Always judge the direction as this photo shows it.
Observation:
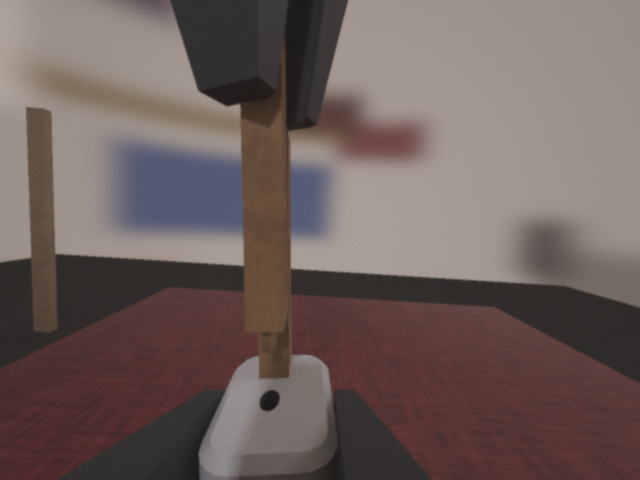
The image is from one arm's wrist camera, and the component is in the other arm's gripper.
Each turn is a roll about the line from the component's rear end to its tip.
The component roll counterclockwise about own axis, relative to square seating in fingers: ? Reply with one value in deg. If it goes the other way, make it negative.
26

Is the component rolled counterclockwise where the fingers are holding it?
yes

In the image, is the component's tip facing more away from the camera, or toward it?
away
